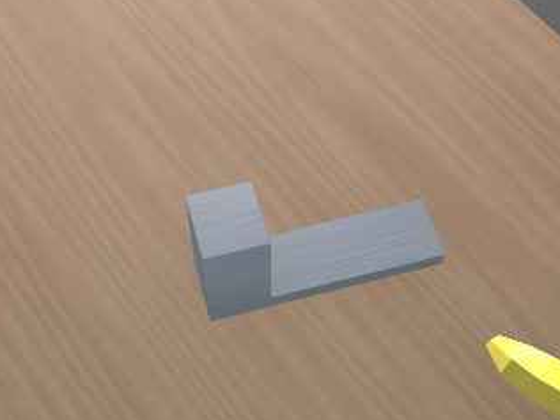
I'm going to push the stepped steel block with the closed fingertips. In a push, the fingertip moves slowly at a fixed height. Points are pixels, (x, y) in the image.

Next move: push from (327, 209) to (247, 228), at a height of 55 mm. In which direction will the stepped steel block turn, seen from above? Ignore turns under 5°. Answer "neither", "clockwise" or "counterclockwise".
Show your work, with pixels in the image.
In the image, it goes mostly left.
The center of mass is at (267, 253). Projected to the push's height, it's at (267, 223).
The push's line passes through the center of mass.
Pushing left, through the center of mass, slides it with almost no turn.
Answer: neither
